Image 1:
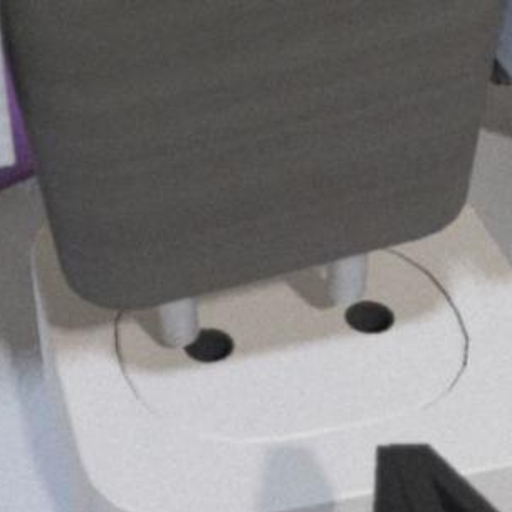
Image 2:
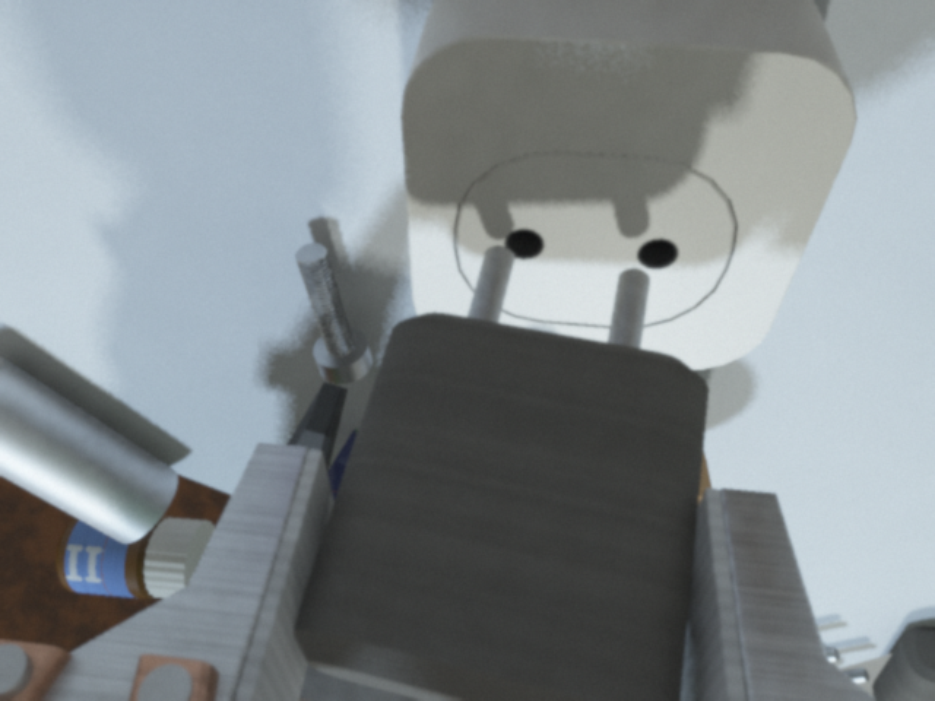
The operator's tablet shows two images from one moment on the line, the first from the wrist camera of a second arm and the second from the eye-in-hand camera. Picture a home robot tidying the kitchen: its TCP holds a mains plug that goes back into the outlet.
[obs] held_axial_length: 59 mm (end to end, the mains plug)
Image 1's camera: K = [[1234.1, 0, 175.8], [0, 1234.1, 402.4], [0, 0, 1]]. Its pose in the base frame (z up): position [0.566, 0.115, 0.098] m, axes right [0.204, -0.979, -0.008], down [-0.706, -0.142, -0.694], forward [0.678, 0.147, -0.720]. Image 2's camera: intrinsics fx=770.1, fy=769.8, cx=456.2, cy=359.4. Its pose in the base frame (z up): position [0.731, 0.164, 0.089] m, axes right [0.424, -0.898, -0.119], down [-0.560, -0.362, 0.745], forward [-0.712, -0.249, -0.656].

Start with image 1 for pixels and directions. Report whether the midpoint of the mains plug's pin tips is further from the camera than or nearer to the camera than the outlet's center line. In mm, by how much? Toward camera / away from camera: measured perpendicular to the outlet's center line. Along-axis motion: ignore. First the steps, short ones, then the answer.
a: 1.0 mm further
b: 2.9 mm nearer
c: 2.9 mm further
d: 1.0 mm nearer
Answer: Image 1: tip at (263, 311), outlet at (290, 331)
Image 2: tip at (566, 264), outlet at (590, 249)
Let g be the gap along the axis, d the offset away from image 1's camera, and s the offset to the right in image 1
s ≈ -3.1 mm
In image 1 it looks 2.0 mm out along the axis: 0.74 g + 0.68 d + 0.01 s = 2.0
In image 2 it looks 2.0 mm out along the axis: 0.64 g - 0.68 d + 0.34 s = 2.0
Solving: g = 3.7 mm, d = -1.0 mm
=> d

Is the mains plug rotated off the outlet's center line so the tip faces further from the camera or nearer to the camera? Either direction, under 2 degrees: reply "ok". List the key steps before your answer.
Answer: Tip at (263, 311)
30 mm back along its center line: (257, 119)
If it were straight, that would be at (277, 70)
The difference has a component of 41.8 px nearer to the camera
At about 5.98 px/mm, that's 41.8 / 5.98 = 7.0 mm
Its tail end leans asin(7.0 / 30) = 13° that way, so its tip points further from the camera
=> Further
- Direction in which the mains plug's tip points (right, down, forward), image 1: [0.08, 0.51, 0.86]
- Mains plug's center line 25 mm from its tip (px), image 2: (533, 421)
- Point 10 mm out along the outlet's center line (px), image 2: (590, 297)
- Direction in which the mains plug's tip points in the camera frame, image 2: [0.24, -0.85, 0.47]
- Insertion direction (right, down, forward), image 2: [0.12, -0.75, 0.66]
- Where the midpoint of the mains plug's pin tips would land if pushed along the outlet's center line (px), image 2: (567, 247)
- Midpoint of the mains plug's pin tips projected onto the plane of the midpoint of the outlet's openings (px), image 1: (261, 335)

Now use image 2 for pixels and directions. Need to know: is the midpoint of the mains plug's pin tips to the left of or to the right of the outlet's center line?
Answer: Left

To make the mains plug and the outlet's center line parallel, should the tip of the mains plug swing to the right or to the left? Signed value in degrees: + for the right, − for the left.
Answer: -8

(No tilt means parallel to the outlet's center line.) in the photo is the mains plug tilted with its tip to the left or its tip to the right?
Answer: right
